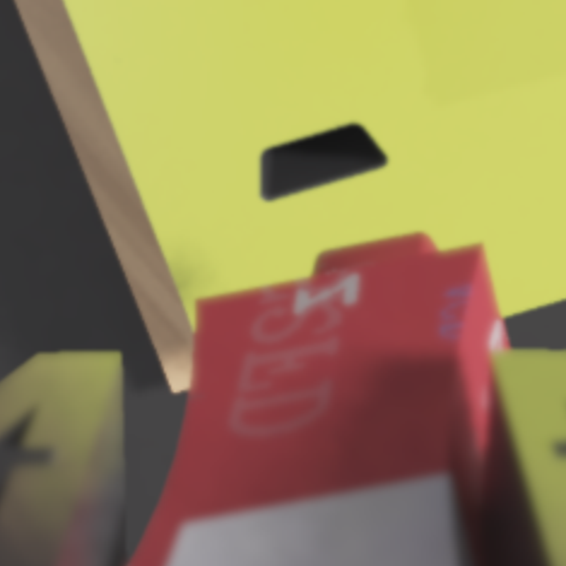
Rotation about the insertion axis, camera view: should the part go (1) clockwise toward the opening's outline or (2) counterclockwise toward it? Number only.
2
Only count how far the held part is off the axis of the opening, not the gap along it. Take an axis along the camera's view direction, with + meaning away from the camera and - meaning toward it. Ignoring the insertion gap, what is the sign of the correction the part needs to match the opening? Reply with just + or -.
+
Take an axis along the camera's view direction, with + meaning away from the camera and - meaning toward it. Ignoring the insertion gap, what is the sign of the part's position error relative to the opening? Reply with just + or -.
-
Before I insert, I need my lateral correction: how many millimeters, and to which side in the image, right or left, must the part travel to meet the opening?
4.2 mm, left
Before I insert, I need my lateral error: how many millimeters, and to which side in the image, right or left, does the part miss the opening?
4.2 mm, right
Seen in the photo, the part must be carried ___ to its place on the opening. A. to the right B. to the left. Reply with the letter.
B
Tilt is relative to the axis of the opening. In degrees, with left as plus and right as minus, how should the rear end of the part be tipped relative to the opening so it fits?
-6°
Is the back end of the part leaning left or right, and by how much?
Left, 6°
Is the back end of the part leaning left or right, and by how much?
Left, 6°
